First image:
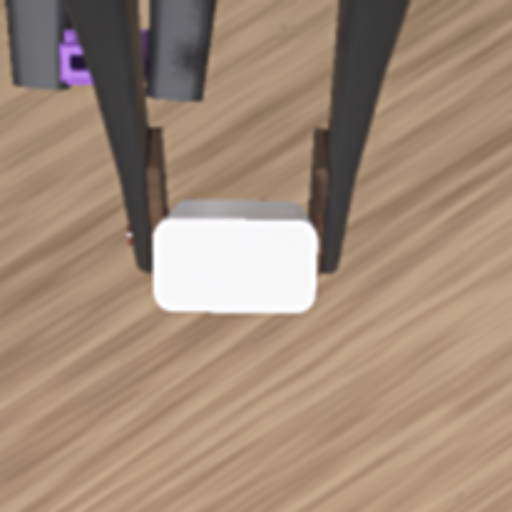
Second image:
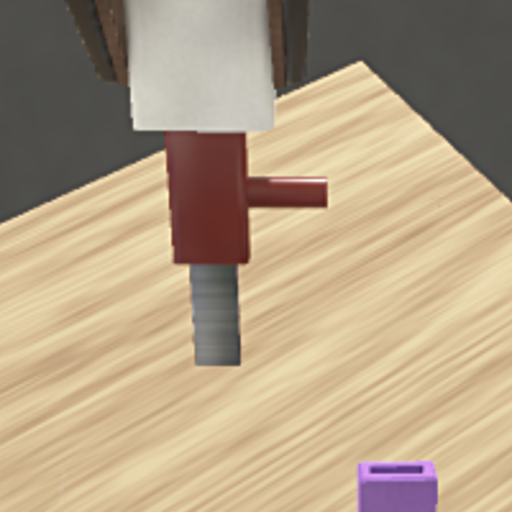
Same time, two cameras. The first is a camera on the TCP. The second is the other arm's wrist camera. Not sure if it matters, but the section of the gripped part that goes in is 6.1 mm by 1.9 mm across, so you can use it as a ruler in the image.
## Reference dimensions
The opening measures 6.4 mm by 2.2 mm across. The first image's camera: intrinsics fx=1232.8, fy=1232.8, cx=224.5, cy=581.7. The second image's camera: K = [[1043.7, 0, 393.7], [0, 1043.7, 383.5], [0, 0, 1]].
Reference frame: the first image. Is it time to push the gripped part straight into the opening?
No. Swing the gripped part's back end 4° down in the image, pivoting on its leading end. Move the gripped part 22.4 mm left and 21.3 mm up in the image. Then push it straight in.
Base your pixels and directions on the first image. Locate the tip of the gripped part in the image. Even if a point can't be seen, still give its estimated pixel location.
(241, 218)
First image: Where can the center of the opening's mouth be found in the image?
(91, 62)
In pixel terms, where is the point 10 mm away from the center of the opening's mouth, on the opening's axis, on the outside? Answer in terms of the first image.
(82, 65)
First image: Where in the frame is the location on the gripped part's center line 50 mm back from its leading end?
(236, 253)
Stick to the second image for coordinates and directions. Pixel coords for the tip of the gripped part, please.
(218, 363)
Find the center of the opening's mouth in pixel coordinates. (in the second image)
(397, 469)
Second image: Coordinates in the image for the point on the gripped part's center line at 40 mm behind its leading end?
(202, 54)
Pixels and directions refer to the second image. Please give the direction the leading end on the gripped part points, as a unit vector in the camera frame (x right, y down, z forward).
[-0.02, 0.91, 0.41]
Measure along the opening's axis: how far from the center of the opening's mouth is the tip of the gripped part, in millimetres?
6.3 mm
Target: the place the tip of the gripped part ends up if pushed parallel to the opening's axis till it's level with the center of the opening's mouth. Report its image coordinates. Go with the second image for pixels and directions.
(220, 407)
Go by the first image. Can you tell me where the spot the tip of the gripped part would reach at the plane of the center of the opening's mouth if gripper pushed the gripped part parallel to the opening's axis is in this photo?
(241, 211)
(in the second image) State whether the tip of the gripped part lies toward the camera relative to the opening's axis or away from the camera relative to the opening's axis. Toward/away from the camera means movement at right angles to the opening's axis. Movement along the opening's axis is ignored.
away
